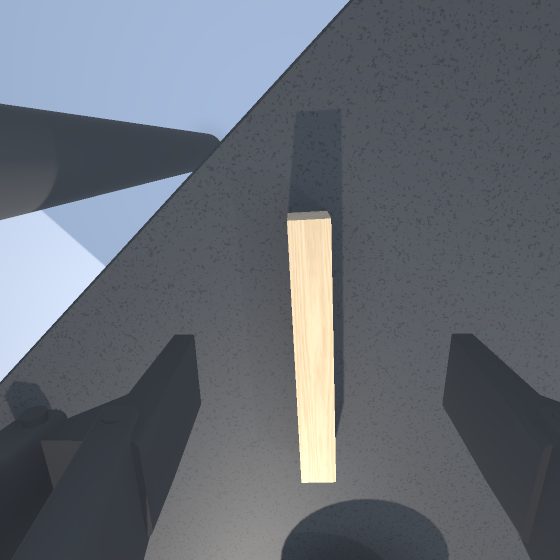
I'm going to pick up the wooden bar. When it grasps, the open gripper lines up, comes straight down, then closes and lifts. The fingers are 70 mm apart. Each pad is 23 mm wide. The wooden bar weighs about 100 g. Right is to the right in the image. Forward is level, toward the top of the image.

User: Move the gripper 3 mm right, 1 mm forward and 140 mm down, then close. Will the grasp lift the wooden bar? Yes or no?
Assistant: No

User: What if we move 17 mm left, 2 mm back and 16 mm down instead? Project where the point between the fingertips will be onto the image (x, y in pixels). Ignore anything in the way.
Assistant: (264, 348)

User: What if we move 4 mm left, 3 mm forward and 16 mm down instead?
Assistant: (306, 336)
